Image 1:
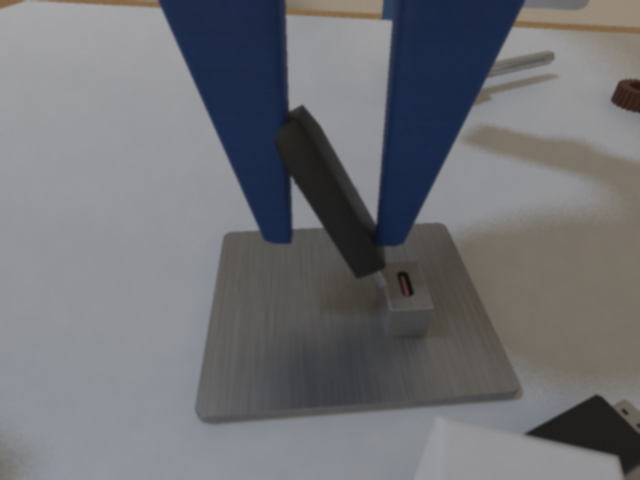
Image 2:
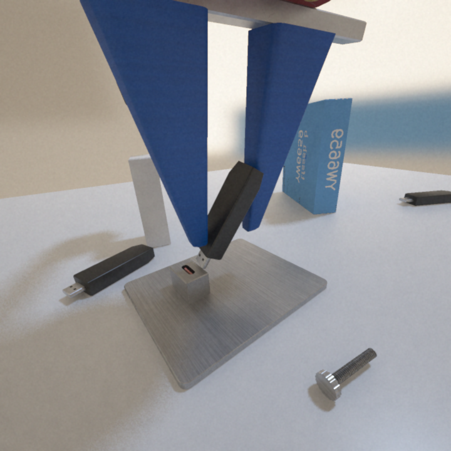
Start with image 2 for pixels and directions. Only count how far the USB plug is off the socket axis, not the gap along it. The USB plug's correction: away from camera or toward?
Toward the camera.
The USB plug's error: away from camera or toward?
Away from the camera.
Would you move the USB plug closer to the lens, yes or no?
Yes
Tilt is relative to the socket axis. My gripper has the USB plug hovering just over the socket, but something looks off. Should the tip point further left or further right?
Further right.
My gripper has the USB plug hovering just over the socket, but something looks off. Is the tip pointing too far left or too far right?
Too far left.
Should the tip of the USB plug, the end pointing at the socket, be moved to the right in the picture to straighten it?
Yes
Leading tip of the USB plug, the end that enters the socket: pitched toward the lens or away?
Toward the lens
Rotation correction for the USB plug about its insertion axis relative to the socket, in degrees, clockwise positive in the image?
-6
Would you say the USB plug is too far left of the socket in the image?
No
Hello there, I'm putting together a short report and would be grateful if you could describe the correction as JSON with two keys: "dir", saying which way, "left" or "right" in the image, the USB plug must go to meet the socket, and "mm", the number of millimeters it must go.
{"dir": "left", "mm": 5.8}
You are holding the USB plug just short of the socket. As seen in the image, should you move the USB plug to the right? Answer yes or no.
No
